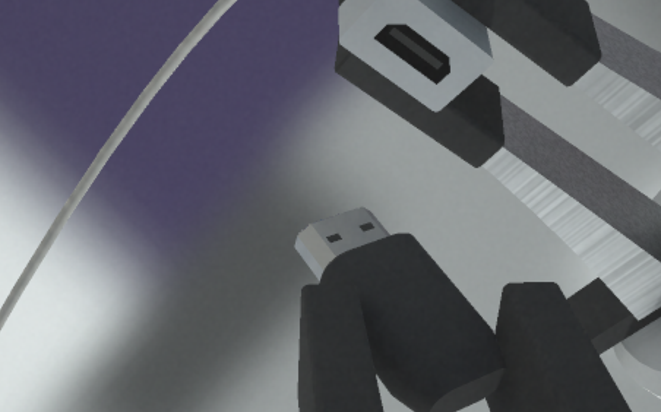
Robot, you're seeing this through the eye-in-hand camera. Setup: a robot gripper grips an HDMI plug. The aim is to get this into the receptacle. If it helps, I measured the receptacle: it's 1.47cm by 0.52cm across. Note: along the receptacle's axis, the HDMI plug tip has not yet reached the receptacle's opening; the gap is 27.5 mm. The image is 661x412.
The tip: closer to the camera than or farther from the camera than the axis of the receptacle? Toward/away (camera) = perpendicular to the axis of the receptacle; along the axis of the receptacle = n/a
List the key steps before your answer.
Tip at [333, 223], receptacle at [416, 51]
Gap along the axis ≈ 27.5 mm
Pushed straight in, it lands at [332, 118]
Its miss has a component of 59.1 px farther from the camera
Scale that way ≈ 4.86 px/mm
Offset = 59.1 / 4.86 = 12.2 mm
So: farther
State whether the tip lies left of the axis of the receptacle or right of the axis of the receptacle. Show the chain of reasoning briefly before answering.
Tip at [333, 223], receptacle at [416, 51]
Gap along the axis ≈ 27.5 mm
Pushed straight in, it lands at [332, 118]
Its miss has a component of 87.4 px left
Scale that way ≈ 5.86 px/mm
Offset = 87.4 / 5.86 = 14.9 mm
So: left
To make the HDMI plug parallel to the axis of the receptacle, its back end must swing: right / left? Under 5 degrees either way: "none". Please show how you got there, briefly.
Tip at [333, 223]
30 mm back along its center line: [444, 365]
If it were straight, that would be at [333, 373]
The difference has a component of 111.3 px right
At about 7.25 px/mm, that's 111.3 / 7.25 = 15.4 mm
Its back end leans asin(15.4 / 30) = 31° that way, so its tip points left
So: left
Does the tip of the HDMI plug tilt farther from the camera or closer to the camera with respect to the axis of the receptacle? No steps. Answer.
closer
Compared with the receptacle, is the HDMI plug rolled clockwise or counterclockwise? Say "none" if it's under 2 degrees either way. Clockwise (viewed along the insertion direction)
counterclockwise
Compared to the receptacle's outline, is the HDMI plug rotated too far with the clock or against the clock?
against
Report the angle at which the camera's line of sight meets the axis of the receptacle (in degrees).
33
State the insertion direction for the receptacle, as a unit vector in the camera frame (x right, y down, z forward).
[0.08, -0.75, 0.66]
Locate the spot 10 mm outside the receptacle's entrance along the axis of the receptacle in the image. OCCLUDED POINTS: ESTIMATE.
[420, 86]
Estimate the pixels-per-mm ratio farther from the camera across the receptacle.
5.2
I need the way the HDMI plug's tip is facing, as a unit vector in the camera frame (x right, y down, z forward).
[-0.47, -0.72, 0.51]
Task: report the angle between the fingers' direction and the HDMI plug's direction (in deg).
36
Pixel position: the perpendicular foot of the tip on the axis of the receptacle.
[428, 156]
